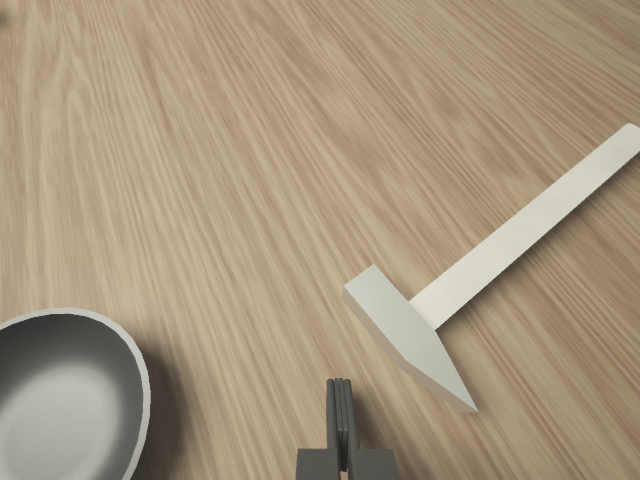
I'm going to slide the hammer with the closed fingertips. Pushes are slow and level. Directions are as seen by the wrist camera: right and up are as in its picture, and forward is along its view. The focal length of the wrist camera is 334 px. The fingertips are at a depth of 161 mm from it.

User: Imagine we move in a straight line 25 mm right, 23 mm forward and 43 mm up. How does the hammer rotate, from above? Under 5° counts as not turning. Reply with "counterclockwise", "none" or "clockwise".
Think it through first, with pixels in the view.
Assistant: The push goes from (338, 395) to (381, 298).
In the view, it goes mostly up.
The center of mass is at (422, 308).
The push's line passes left of the center of mass.
Pushing up, left of the center of mass, turns it clockwise.
Answer: clockwise

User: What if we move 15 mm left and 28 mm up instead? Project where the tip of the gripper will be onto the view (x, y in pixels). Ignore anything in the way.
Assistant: (307, 337)

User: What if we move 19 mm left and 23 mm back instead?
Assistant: (295, 422)

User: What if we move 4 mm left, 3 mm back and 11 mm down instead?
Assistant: (329, 421)

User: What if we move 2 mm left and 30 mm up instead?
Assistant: (333, 334)
